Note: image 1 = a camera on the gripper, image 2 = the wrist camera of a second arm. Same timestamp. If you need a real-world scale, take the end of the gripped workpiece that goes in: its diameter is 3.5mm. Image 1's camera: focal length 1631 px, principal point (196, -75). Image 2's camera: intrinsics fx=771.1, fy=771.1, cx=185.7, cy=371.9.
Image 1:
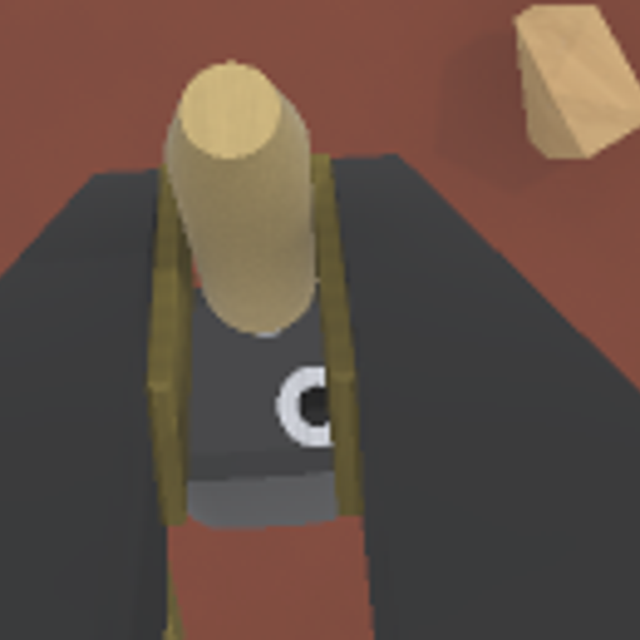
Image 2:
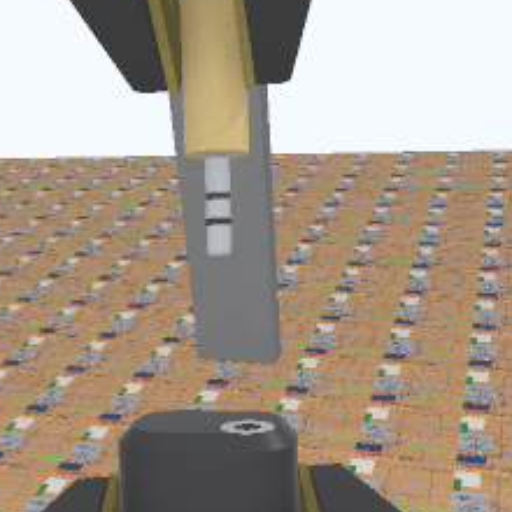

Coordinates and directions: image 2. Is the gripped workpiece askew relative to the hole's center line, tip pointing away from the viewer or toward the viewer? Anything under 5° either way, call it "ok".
ok

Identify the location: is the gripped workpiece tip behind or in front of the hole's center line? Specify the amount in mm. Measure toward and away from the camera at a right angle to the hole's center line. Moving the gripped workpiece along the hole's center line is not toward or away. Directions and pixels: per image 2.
Behind, 4.2 mm

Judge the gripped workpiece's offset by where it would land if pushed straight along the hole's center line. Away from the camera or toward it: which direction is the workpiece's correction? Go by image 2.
Toward the camera.

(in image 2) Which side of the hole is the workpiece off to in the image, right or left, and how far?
Left, 3.4 mm

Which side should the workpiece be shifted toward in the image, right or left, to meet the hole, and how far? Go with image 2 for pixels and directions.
Right, 3.4 mm

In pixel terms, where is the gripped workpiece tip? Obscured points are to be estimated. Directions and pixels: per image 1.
(266, 318)

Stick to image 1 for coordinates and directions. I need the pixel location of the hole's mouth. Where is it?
(317, 406)

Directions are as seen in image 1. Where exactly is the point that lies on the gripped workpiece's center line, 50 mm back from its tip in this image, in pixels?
(230, 114)

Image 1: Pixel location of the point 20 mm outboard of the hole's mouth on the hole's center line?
(316, 368)

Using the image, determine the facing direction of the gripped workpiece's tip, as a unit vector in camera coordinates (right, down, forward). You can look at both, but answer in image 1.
[0.08, 0.45, 0.89]

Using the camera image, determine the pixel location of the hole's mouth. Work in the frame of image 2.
(247, 427)

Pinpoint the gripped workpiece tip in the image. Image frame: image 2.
(219, 255)

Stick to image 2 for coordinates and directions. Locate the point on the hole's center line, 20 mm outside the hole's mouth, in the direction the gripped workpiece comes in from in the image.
(244, 286)

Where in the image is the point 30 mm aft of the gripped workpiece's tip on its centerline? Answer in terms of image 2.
(213, 35)

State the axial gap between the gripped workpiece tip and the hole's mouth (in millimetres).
24.2 mm

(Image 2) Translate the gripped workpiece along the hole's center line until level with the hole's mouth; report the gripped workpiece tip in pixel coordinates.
(223, 420)

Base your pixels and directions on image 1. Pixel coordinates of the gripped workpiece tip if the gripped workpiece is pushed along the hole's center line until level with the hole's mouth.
(274, 369)

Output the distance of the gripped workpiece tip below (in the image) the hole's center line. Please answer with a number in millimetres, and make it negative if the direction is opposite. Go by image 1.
-3.5

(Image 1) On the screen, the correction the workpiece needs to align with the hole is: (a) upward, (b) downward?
(b) downward
